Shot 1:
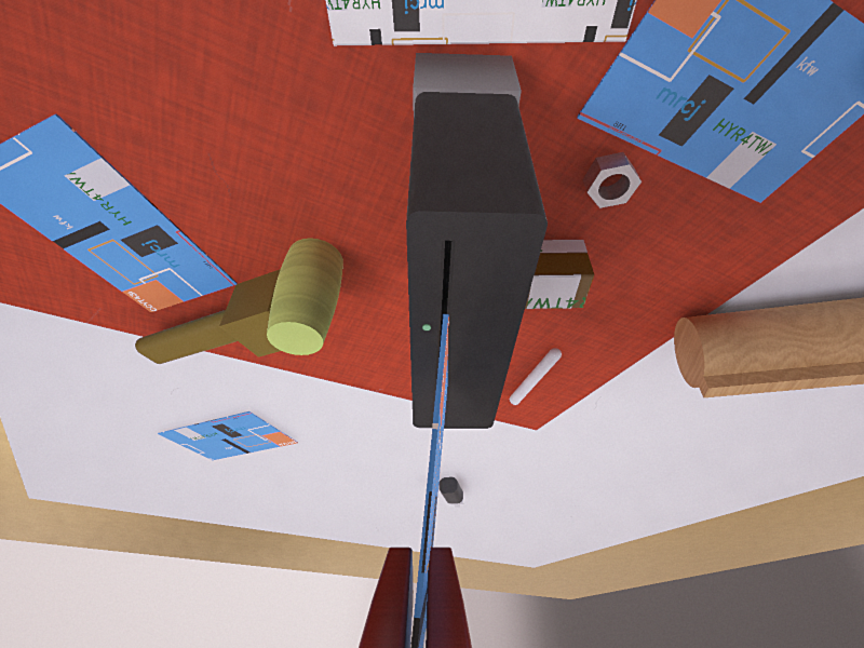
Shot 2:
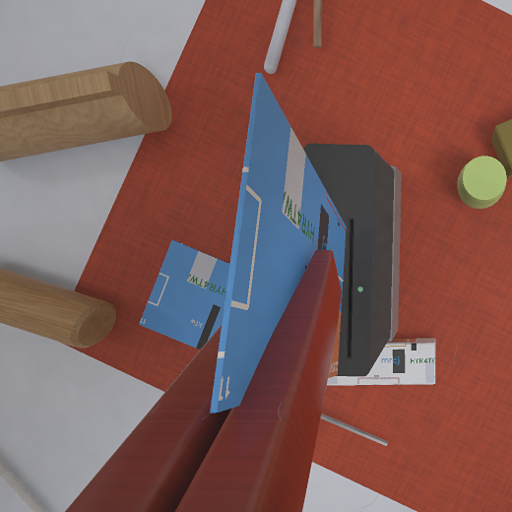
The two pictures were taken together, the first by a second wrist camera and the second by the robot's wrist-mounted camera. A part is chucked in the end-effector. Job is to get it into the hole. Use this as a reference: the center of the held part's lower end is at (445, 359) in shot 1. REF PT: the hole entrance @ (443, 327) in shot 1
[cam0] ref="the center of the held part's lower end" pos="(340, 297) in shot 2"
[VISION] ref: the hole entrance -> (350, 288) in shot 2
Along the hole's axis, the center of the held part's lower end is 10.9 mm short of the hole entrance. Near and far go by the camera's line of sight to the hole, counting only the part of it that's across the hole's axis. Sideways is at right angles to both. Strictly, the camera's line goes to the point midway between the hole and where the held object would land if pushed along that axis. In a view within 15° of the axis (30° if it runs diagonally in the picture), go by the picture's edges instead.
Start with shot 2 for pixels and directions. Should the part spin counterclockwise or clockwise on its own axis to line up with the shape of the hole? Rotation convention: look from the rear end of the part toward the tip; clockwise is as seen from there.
clockwise

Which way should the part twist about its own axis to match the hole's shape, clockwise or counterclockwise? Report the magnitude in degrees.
clockwise, 2°

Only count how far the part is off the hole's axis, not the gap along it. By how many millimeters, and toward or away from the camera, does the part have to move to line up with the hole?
1 mm toward the camera.

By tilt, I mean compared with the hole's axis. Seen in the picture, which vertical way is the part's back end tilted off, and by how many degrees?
Up, 12°

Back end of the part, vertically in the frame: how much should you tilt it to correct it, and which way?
12°, down

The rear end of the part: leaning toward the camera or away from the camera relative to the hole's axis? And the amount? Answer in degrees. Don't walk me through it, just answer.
toward, 14°
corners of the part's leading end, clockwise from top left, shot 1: (443, 316), (448, 316), (447, 386), (444, 386)
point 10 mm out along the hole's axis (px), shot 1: (443, 360)
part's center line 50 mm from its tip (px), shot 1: (422, 614)
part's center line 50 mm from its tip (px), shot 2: (302, 270)
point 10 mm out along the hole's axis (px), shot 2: (342, 292)
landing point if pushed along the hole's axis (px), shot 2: (348, 292)
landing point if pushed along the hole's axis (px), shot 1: (445, 323)
